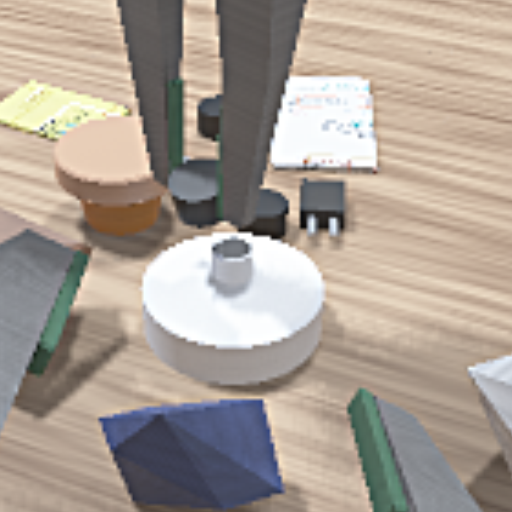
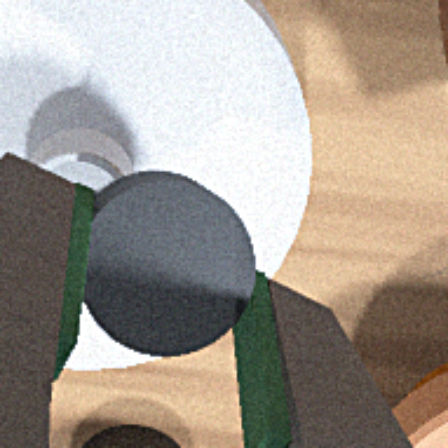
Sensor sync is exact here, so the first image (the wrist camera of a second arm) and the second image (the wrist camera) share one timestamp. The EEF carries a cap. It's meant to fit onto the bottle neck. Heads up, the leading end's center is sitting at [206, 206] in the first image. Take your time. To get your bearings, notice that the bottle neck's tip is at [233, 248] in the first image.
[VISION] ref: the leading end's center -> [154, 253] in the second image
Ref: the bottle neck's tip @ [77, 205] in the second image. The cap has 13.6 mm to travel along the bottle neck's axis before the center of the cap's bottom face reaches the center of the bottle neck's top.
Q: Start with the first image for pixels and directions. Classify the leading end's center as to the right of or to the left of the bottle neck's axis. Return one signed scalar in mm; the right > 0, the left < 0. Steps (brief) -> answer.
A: Leading end at [206, 206], bottle neck at [233, 248]
Gap along the axis ≈ 13.6 mm
Pushed straight on, it lands at [206, 241]
Its miss has a component of 27.0 px to the left
Scale that way ≈ 3.16 px/mm
Offset = 27.0 / 3.16 = 8.5 mm
Final answer: -8.5
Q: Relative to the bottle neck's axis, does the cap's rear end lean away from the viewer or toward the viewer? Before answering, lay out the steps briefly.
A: Leading end at [206, 206]
10 mm back along its center line: [199, 183]
If it were straight, that would be at [205, 179]
The difference has a component of 3.5 px toward the viewer
At about 1.79 px/mm, that's 3.5 / 1.79 = 2.0 mm
Its rear end leans asin(2.0 / 10) = 12° that way, so its leading end points away from the viewer
Final answer: Toward
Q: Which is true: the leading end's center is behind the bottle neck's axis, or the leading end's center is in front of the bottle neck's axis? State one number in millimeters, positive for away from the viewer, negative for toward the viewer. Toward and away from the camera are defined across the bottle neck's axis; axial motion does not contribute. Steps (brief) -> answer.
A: The first image: leading end at [206, 206], bottle neck at [233, 248]
The second image: leading end at [154, 253], bottle neck at [77, 205]
Let g be the gap along the axis, d the offset away from the first image's camera, and s the offset to the right in the first image
s ≈ -8.6 mm
In the first image it looks 12.9 mm out along the axis: 0.8 g + 0.59 d + 0.01 s = 12.9
In the second image it looks 4.2 mm out along the axis: 0.35 g + 0.84 d + 0.41 s = 4.2
Solving: g = 13.6 mm, d = 3.5 mm
Final answer: 3.5
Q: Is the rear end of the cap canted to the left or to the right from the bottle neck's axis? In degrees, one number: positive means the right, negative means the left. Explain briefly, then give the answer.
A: Leading end at [206, 206]
10 mm back along its center line: [199, 183]
If it were straight, that would be at [205, 179]
The difference has a component of 5.9 px to the left
At about 3.31 px/mm, that's 5.9 / 3.31 = 1.8 mm
Its rear end leans asin(1.8 / 10) = 10° that way, so its leading end points to the right
Final answer: -10
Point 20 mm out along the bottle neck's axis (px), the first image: [234, 195]
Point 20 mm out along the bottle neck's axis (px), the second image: [69, 269]
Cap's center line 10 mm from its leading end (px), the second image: [165, 266]
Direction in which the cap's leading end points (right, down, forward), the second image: [-0.14, -0.13, 0.98]
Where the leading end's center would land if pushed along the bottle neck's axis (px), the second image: [154, 210]
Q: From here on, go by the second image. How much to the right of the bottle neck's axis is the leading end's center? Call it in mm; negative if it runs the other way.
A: 9.2
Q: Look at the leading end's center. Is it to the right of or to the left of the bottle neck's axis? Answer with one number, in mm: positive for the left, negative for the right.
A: -9.2
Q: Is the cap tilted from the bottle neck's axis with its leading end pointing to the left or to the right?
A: Left
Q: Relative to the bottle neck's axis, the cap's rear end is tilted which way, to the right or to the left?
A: Right
